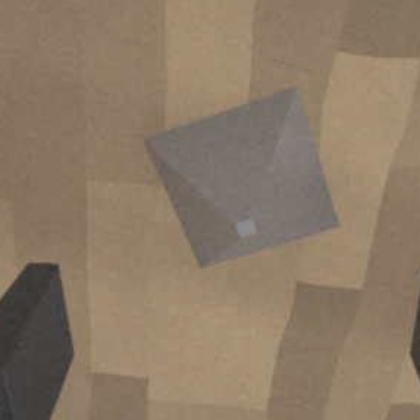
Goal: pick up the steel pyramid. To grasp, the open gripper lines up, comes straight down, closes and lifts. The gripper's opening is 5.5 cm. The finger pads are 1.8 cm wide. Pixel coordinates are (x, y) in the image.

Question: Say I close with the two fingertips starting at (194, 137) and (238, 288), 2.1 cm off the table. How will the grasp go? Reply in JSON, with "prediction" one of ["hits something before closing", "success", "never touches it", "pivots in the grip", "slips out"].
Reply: {"prediction": "slips out"}
